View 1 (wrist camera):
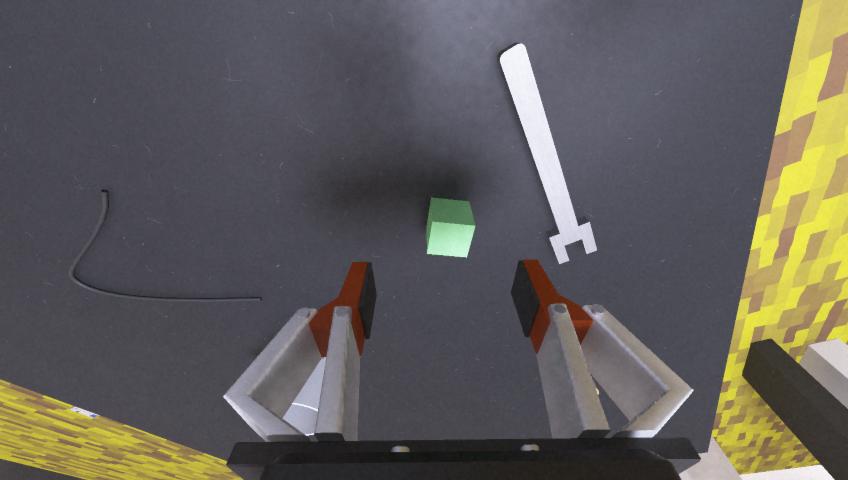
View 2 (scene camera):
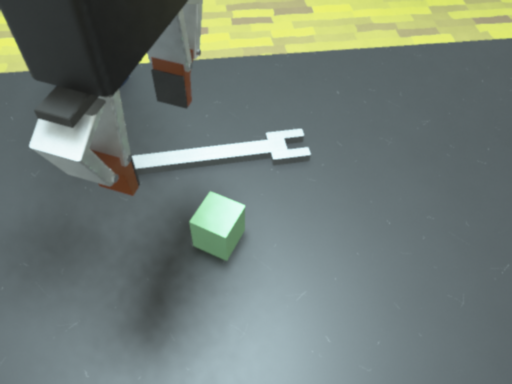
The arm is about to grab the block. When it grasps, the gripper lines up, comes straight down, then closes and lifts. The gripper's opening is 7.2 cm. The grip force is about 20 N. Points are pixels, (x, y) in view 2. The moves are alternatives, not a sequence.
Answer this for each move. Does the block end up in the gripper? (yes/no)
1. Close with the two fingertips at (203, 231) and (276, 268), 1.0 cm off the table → no
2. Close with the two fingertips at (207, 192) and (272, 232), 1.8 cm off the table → yes
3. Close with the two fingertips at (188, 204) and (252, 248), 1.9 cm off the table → yes
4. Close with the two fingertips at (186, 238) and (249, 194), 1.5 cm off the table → yes
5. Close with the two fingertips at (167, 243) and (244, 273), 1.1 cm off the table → no
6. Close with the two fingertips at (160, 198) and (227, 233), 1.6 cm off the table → no
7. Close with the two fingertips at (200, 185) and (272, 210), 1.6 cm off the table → no
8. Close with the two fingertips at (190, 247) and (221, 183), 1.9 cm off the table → yes
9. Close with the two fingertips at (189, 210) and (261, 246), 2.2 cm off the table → yes
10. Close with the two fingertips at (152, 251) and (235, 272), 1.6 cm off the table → no
